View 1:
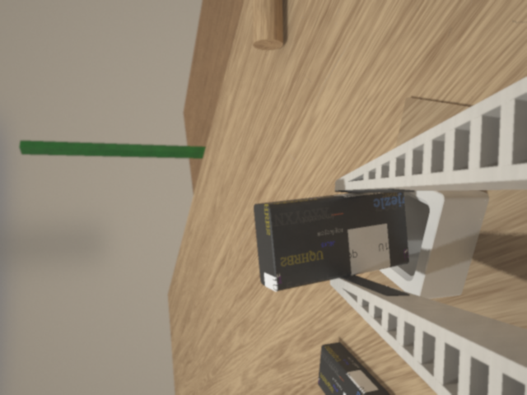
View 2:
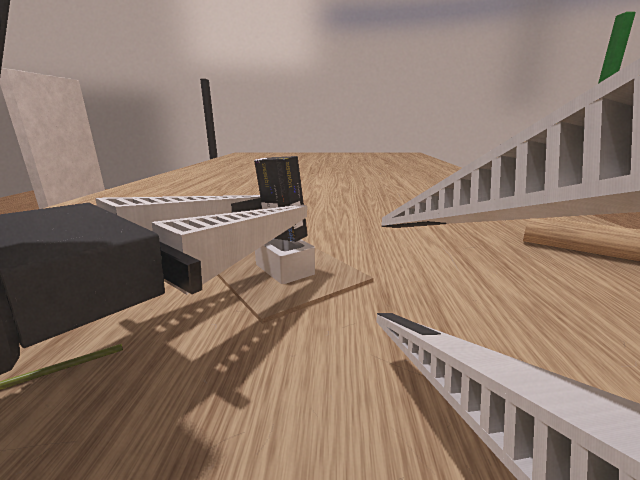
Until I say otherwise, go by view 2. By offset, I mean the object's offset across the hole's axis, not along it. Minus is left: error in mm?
3.4 mm
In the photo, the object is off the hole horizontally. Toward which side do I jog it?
The left side
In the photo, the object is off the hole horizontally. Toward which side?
The right side
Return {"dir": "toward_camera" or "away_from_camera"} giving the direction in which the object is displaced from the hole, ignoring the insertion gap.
{"dir": "toward_camera"}
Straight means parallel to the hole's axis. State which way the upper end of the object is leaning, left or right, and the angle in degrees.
Left, 5.7 degrees
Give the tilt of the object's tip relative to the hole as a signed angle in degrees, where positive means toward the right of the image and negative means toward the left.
+5.7°
